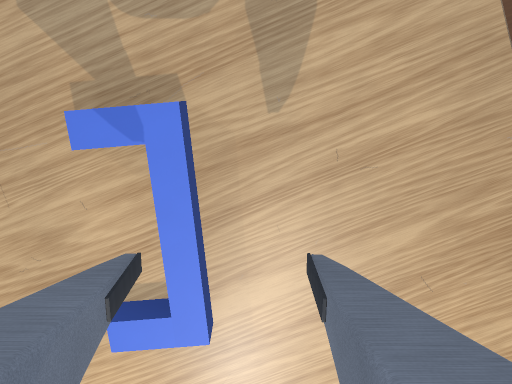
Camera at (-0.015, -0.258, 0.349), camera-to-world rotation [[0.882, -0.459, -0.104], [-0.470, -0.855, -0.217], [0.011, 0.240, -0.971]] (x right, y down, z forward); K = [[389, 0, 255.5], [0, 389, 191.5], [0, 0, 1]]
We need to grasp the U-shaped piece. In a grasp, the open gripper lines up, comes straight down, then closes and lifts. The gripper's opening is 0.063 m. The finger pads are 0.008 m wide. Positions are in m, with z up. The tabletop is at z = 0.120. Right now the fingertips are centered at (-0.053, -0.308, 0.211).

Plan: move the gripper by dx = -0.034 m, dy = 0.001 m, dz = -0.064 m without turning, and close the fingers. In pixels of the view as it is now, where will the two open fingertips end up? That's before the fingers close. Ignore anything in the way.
(120, 240) and (235, 240)

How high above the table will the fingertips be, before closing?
0.027 m

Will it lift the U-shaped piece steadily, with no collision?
No

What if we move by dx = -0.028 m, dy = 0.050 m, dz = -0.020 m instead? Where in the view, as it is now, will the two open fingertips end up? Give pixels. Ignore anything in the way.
(31, 173) and (185, 174)

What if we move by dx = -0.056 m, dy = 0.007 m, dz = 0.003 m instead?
(4, 315) and (168, 315)

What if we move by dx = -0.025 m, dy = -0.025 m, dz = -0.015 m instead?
(132, 319) and (275, 319)

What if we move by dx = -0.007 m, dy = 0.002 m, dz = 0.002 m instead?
(122, 268) and (290, 269)
